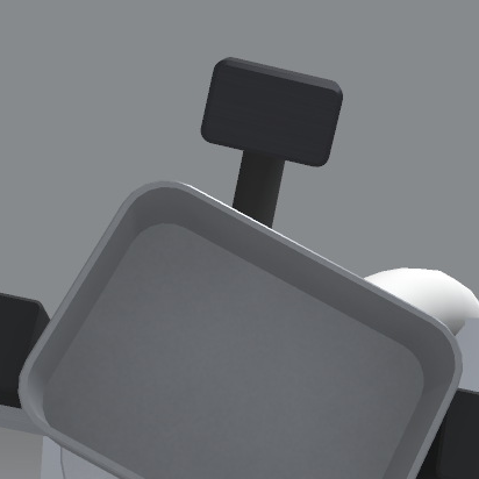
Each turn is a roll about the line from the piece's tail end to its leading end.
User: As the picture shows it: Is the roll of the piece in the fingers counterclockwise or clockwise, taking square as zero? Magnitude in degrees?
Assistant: 17 deg clockwise
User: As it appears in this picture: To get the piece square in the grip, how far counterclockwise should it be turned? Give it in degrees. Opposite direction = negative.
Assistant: 17
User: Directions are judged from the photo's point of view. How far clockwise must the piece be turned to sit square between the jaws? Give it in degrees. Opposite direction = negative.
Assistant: -17
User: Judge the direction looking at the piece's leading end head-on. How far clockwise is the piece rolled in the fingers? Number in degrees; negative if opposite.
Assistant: 17
